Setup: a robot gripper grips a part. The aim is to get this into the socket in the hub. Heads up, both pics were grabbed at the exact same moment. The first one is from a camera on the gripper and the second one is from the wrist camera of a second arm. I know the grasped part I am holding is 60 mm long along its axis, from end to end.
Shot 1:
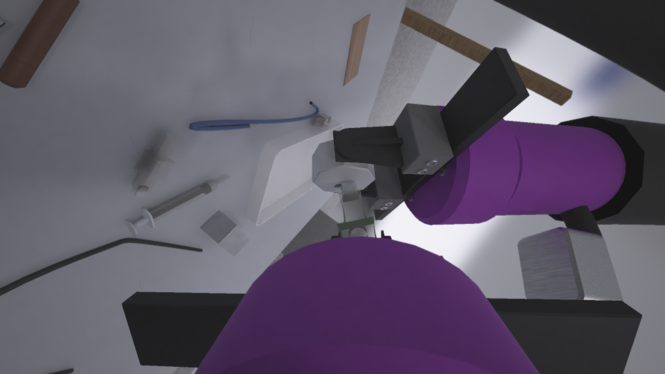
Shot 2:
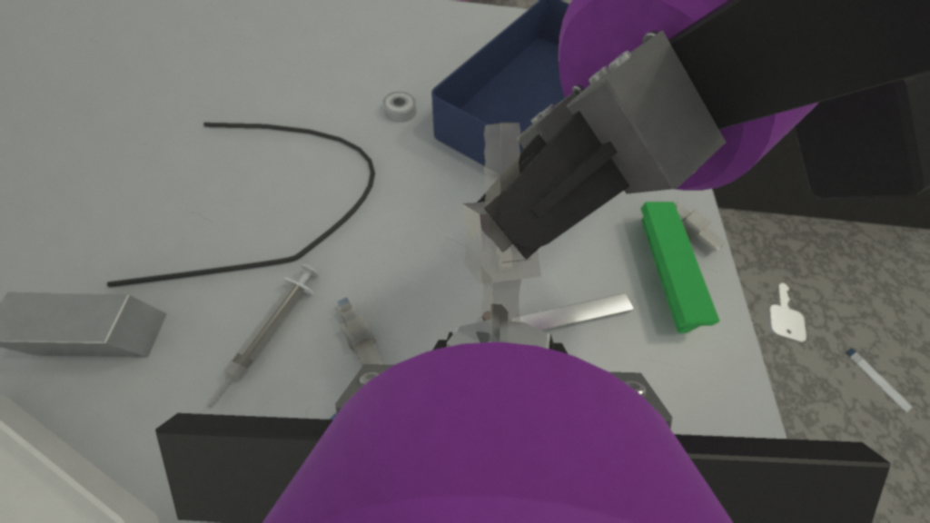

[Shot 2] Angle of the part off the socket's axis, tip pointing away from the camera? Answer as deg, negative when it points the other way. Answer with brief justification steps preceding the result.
If it were straight, the part would be seen about 68° from end-on
It's seen about 60° from end-on
Its tail end leans 68 - 60 = 8° nearer to the camera, so its tip points further from the camera
=> 8
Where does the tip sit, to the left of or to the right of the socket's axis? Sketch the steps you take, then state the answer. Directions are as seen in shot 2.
Tip at (500, 336), socket at (484, 336)
Gap along the axis ≈ 0.7 mm
Pushed straight in, it lands at (500, 339)
Its miss has a component of 15.6 px to the right
Scale that way ≈ 3.26 px/mm
Offset = 15.6 / 3.26 = 4.8 mm
=> Right
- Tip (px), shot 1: (347, 182)
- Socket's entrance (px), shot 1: (342, 185)
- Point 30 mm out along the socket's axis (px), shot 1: (345, 241)
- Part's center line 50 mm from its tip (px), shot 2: (501, 166)
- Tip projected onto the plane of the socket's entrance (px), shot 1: (347, 181)
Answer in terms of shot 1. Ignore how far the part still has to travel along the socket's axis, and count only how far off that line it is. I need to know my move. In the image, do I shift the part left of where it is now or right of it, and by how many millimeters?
Left of it, 2.7 mm
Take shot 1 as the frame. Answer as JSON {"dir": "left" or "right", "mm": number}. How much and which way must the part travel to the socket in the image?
{"dir": "left", "mm": 2.7}
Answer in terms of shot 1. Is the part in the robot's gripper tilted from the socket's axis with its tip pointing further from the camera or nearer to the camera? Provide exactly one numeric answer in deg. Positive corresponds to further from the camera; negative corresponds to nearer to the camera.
-2
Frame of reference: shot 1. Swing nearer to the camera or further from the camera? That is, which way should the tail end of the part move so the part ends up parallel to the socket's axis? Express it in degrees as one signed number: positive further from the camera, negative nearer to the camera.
-2
